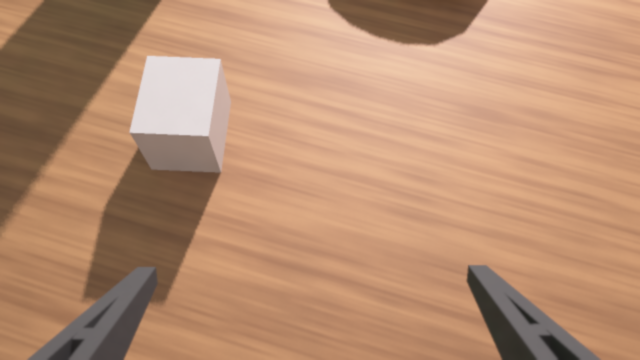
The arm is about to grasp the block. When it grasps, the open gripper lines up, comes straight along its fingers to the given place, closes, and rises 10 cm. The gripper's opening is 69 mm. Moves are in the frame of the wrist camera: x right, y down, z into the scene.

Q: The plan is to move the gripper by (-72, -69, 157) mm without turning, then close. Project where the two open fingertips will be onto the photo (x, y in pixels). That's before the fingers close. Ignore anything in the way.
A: (111, 86) and (245, 86)

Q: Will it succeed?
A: Yes

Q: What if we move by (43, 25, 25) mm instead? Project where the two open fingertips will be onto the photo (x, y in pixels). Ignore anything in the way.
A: (346, 352) and (601, 350)

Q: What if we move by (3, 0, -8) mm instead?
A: (158, 282) and (491, 279)

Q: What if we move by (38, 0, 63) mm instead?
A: (326, 241) and (528, 240)

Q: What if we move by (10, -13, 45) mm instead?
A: (233, 207) and (458, 206)
